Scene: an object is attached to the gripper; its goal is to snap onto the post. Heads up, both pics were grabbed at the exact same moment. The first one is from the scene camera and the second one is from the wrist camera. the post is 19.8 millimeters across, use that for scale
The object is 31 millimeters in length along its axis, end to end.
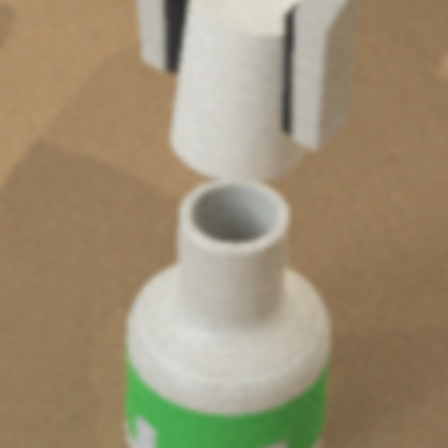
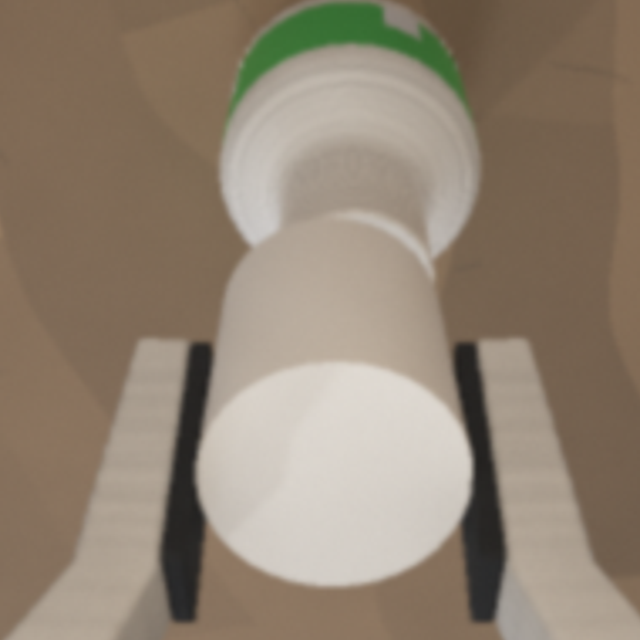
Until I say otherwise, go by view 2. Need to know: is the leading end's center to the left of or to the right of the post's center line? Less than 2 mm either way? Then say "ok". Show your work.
Leading end at (331, 316), post at (354, 283)
Gap along the axis ≈ 12.4 mm
Pushed straight on, it lands at (330, 257)
Its miss has a component of 23.1 px left
Scale that way ≈ 8.16 px/mm
Offset = 23.1 / 8.16 = 2.8 mm
Final answer: left
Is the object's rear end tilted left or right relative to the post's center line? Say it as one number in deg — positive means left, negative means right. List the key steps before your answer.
Leading end at (331, 316)
30 mm back along its center line: (334, 473)
If it were straight, that would be at (331, 508)
The difference has a component of 3.7 px right
At about 11.13 px/mm, that's 3.7 / 11.13 = 0.3 mm
Its rear end leans asin(0.3 / 30) = 1° that way, so its leading end points left
Final answer: -1
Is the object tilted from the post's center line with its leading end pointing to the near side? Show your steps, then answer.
If it were straight, the object would be seen about 35° from end-on
It's seen about 28° from end-on
Its rear end leans 35 - 28 = 7° to the near side, so its leading end points to the far side
Final answer: no
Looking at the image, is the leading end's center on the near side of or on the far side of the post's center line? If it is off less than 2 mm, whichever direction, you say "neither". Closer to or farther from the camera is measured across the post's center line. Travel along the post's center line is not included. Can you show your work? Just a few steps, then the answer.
View 2: leading end at (331, 316), post at (354, 283)
View 1: leading end at (237, 144), post at (234, 213)
Let g be the gap along the axis, d the offset away from view 2's camera, and s the offset to the right in view 2
s ≈ -2.8 mm
In view 2 it looks 3.6 mm out along the axis: 0.55 g + 0.83 d + 0.02 s = 3.6
In view 1 it looks 12.4 mm out along the axis: 0.75 g - 0.54 d - 0.39 s = 12.4
Solving: g = 12.4 mm, d = -3.8 mm
Final answer: near side
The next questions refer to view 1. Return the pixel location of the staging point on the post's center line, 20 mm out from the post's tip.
(238, 128)
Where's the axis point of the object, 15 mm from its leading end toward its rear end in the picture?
(248, 74)
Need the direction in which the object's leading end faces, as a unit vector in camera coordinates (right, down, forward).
[-0.15, 0.89, 0.43]
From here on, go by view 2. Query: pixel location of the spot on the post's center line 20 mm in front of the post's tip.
(358, 386)
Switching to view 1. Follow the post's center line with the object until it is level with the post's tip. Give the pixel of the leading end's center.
(235, 195)
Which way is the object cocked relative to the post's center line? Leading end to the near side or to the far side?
near side
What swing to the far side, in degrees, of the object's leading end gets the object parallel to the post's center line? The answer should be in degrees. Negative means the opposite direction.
6
